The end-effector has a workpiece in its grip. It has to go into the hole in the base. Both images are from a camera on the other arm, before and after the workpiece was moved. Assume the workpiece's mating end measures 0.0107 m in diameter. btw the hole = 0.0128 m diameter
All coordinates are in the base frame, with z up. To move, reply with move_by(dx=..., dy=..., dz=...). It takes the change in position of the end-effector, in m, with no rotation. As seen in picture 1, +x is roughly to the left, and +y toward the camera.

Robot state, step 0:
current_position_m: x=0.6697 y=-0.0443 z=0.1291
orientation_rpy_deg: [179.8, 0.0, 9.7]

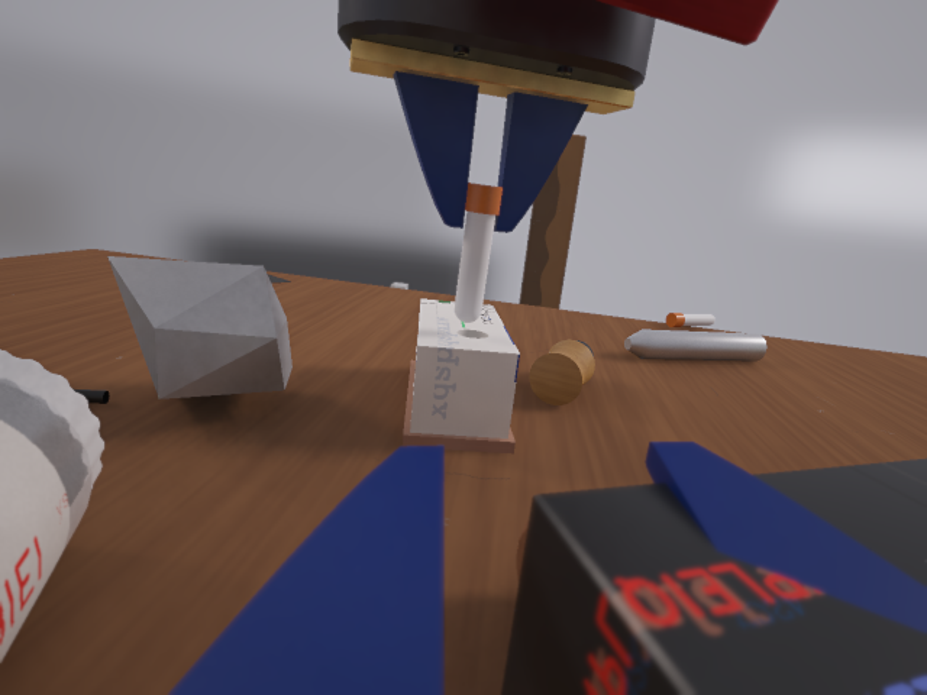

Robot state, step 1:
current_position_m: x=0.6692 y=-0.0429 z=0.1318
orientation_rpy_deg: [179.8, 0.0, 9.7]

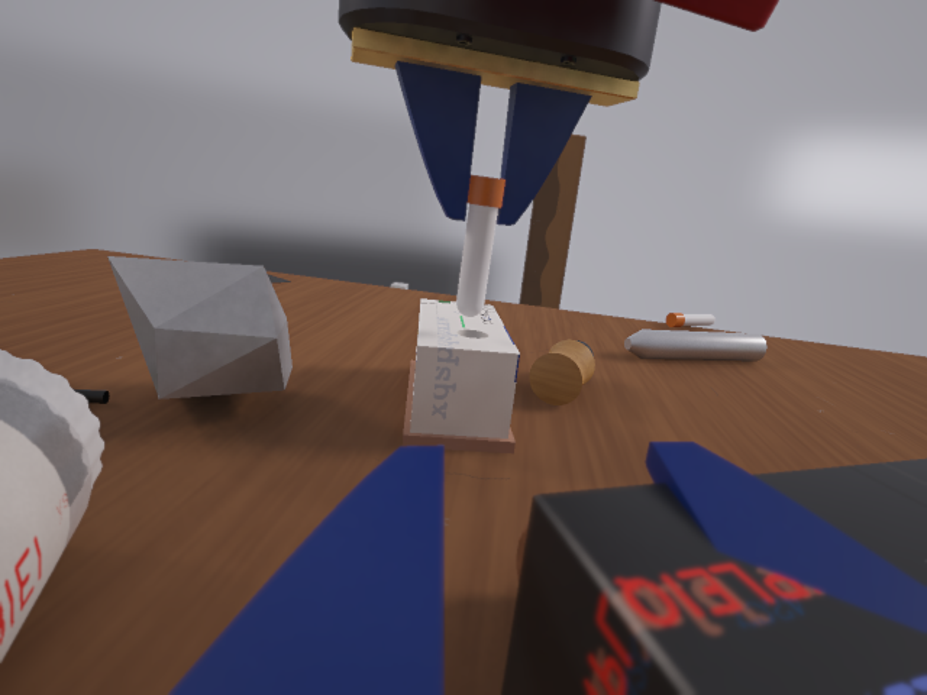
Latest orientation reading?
[179.8, 0.0, 9.7]

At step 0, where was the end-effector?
x=0.6697 y=-0.0443 z=0.1291
